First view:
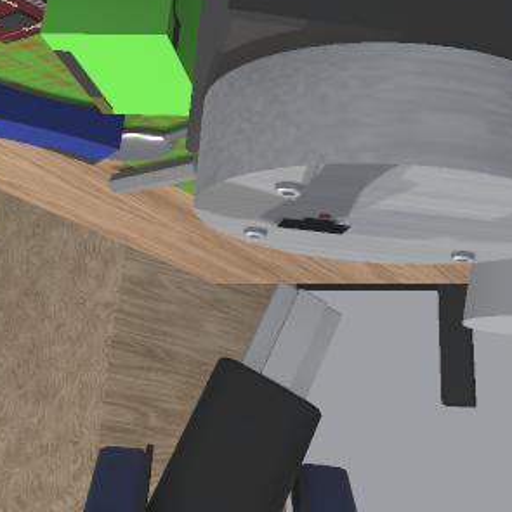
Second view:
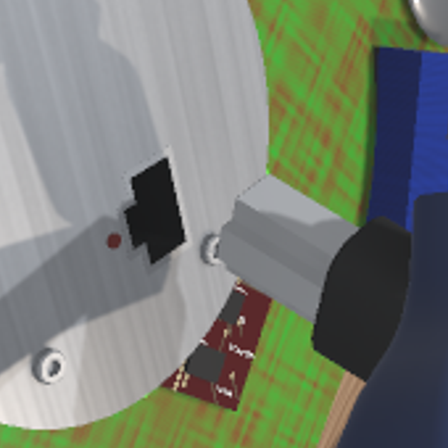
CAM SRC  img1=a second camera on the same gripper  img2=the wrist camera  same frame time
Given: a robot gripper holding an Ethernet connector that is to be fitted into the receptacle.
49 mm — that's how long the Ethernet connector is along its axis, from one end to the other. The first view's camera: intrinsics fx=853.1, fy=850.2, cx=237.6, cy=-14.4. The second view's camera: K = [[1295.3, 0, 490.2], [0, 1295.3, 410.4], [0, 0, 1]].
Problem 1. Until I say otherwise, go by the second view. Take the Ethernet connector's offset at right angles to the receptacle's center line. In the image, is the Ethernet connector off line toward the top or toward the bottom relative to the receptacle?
Toward the top
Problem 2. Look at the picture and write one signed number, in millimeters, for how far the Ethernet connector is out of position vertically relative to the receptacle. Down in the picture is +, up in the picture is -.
-1.0 mm
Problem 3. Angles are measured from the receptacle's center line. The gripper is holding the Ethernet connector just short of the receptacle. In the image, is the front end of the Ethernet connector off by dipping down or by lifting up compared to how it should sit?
up
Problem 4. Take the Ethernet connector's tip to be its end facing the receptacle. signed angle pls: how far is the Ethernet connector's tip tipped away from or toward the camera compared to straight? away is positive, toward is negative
-14°
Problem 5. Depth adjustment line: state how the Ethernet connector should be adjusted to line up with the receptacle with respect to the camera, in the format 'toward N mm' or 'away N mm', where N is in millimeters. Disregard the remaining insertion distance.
toward 1.7 mm
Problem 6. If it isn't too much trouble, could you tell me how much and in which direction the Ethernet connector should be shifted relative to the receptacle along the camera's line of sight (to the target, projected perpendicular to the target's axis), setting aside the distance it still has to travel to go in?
1.7 mm toward the camera
